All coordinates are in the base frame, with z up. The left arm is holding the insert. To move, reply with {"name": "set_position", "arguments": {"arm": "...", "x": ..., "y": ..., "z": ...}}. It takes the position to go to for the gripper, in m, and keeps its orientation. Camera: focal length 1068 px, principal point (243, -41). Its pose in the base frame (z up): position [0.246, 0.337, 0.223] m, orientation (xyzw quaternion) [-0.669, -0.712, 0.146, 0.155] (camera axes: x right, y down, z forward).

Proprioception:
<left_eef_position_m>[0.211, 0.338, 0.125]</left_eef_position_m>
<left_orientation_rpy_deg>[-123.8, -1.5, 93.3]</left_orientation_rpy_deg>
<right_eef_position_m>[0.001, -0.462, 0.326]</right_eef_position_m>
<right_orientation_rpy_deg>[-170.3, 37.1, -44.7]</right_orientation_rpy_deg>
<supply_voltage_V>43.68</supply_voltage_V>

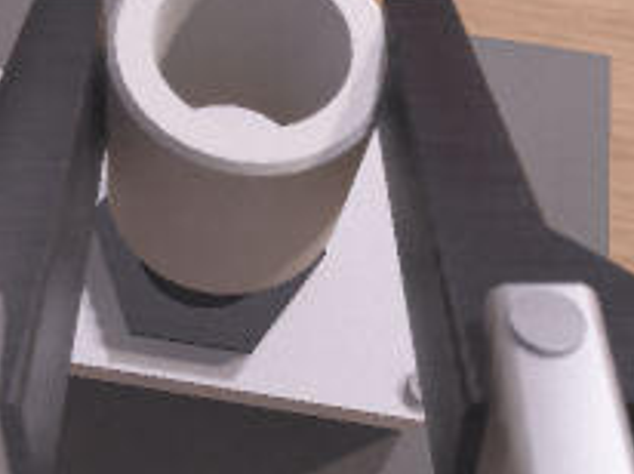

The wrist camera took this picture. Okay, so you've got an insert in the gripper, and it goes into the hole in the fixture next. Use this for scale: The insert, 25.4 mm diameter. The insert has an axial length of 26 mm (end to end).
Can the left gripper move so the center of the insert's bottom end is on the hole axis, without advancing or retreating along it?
{"name": "set_position", "arguments": {"arm": "left", "x": 0.202, "y": 0.335, "z": 0.125}}
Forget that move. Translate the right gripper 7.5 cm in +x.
{"name": "set_position", "arguments": {"arm": "right", "x": 0.076, "y": -0.462, "z": 0.326}}
